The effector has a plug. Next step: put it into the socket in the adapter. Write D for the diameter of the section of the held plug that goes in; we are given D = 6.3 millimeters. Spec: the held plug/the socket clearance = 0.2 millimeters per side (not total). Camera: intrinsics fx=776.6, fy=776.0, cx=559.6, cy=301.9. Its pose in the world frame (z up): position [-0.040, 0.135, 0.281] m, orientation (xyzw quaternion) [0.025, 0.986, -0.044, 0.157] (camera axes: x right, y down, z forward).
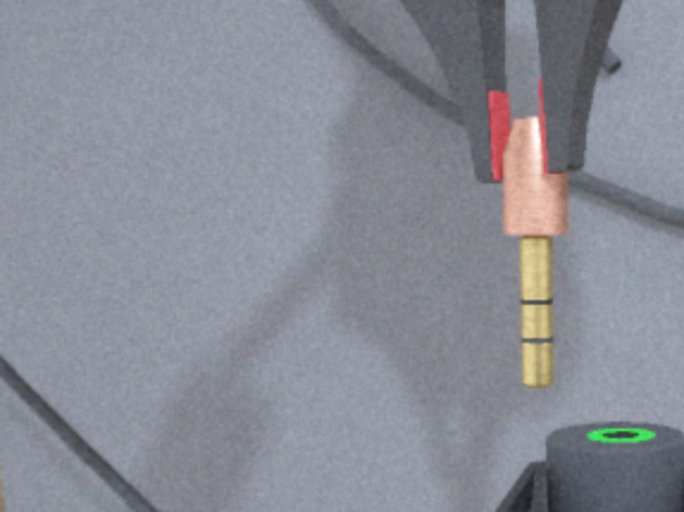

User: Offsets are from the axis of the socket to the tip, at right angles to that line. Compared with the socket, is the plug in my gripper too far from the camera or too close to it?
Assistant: It's too far from the camera.

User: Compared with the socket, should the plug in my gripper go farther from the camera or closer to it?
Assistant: It should go closer to the camera.

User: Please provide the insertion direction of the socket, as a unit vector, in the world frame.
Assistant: [0.05, 0.99, -0.12]
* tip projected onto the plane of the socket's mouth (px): (538, 423)

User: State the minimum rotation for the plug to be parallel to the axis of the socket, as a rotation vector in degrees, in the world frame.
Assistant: [4, 0, 2]

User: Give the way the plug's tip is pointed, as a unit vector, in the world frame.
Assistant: [0.09, 0.98, -0.18]
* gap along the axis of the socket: 7 mm

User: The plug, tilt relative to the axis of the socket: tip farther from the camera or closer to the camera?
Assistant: farther

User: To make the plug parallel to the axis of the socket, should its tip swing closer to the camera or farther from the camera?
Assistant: closer
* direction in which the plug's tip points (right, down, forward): [0.01, 0.99, 0.10]
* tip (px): (537, 386)
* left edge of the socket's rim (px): (601, 435)
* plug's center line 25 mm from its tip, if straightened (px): (534, 259)
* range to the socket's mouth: 14.3 cm

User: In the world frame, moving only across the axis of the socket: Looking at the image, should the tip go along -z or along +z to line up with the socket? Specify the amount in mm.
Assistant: 8 mm +z
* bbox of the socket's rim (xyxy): [601, 431, 639, 439]

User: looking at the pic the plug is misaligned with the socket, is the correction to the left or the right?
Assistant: to the right

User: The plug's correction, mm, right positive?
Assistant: 15 mm
